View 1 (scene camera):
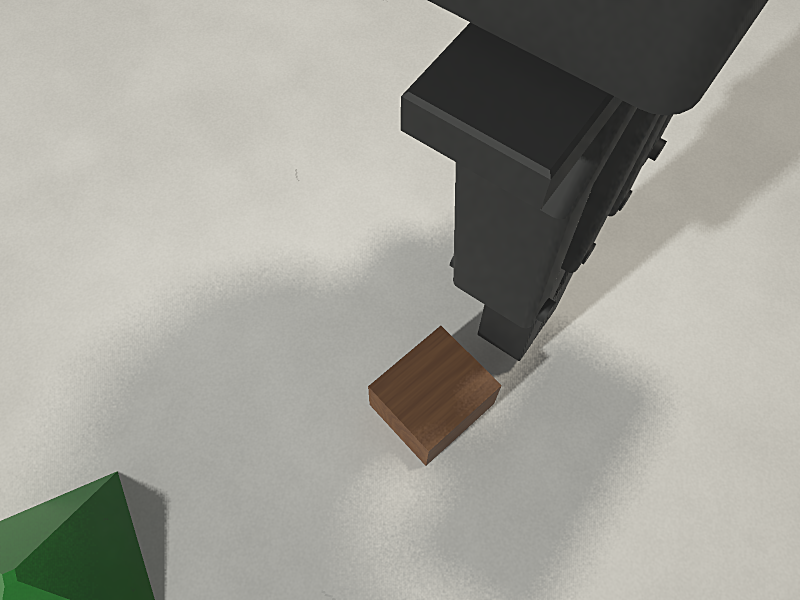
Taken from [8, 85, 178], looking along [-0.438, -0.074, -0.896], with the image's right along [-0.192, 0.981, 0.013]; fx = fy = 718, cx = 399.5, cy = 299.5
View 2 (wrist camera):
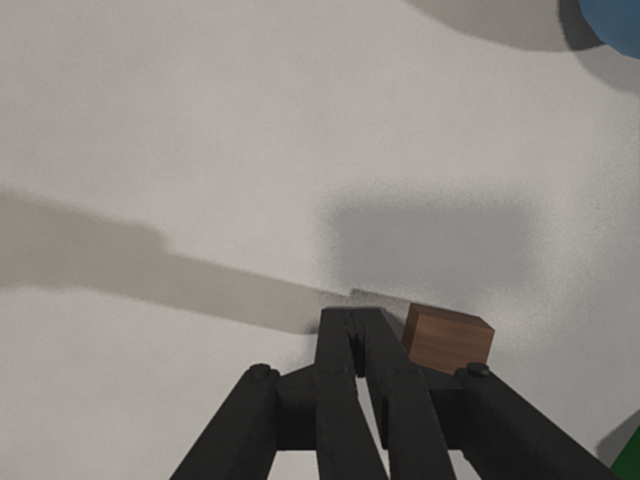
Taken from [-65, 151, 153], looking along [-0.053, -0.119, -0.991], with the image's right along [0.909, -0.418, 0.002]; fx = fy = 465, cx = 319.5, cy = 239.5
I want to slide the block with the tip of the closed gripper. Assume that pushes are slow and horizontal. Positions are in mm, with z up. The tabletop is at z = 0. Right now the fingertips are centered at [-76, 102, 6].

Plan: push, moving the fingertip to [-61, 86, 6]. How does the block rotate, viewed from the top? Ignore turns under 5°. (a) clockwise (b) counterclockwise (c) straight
b
